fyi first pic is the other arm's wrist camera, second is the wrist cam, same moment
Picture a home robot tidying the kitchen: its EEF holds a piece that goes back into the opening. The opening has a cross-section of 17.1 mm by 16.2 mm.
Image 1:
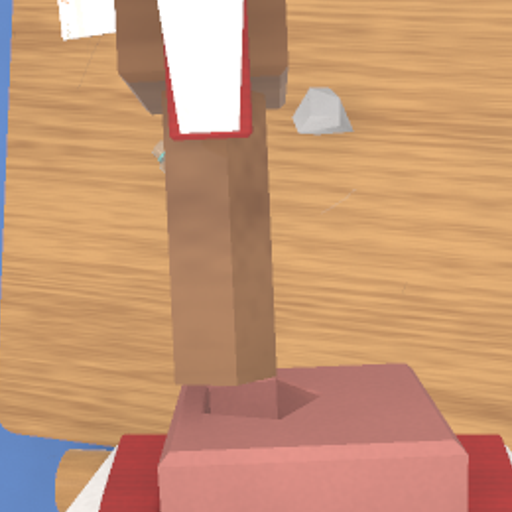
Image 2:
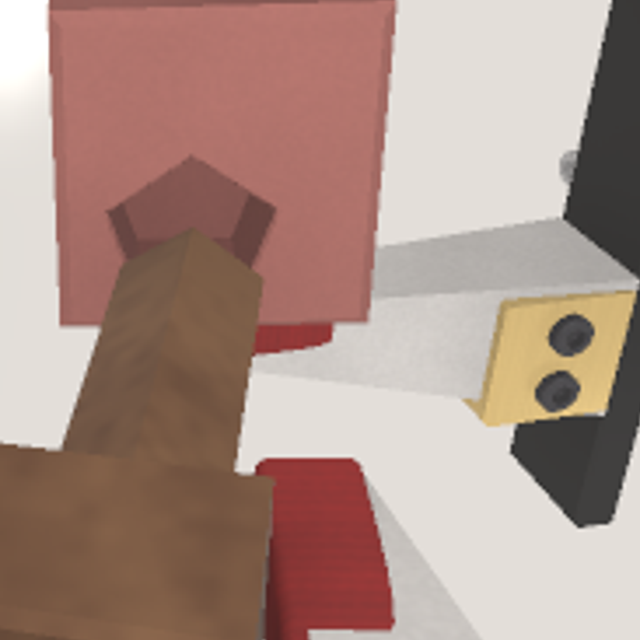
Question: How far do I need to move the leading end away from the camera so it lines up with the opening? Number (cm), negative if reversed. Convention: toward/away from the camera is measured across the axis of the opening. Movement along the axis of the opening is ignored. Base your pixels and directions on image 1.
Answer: -0.03

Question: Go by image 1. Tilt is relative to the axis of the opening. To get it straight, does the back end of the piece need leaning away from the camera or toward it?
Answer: Toward the camera

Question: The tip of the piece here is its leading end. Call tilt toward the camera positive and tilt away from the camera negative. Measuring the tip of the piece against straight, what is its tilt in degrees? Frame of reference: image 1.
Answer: +11°

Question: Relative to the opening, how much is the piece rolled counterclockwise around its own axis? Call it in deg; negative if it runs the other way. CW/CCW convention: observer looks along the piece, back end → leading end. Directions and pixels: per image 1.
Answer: -1

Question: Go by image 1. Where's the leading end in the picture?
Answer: (222, 378)

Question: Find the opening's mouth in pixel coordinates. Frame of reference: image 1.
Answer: (257, 396)

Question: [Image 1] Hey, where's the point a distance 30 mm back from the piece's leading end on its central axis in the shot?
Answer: (213, 164)

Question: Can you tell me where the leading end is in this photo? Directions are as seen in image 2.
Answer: (191, 291)

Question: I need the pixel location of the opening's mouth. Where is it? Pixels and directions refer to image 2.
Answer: (191, 236)

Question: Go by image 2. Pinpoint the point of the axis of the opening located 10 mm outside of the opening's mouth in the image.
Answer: (197, 288)

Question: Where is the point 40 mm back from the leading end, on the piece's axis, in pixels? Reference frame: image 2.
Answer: (126, 564)

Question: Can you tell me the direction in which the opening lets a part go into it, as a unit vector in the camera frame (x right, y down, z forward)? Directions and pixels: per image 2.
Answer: [0.06, -0.48, 0.88]

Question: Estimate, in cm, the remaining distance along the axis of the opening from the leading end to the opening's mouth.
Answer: 0.29 cm

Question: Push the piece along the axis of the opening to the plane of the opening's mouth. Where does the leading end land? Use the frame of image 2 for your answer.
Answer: (189, 276)

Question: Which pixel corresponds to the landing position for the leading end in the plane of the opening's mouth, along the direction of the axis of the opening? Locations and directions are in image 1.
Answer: (223, 397)

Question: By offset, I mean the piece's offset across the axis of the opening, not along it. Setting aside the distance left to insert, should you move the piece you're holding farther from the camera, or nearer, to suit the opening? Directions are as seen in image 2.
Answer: Nearer

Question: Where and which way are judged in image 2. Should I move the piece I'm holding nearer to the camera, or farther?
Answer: I should move it nearer.
